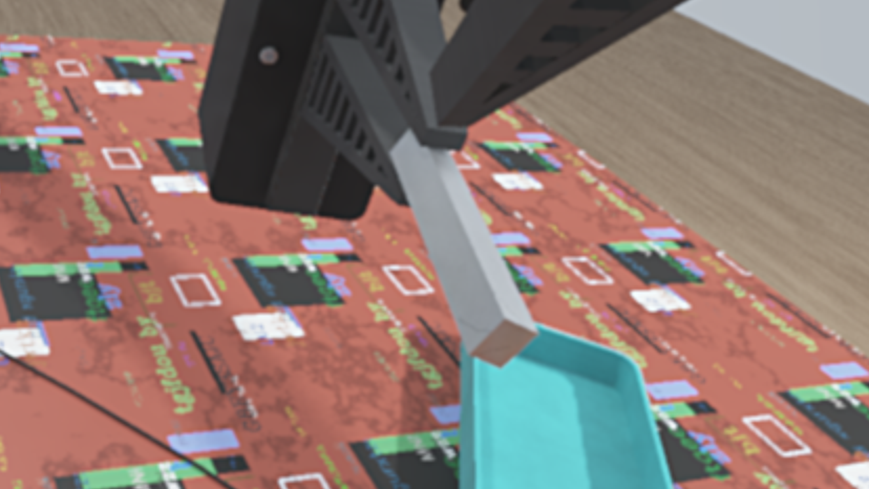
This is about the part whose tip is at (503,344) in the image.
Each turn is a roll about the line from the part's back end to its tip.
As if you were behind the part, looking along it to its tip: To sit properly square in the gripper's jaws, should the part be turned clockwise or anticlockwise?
Clockwise
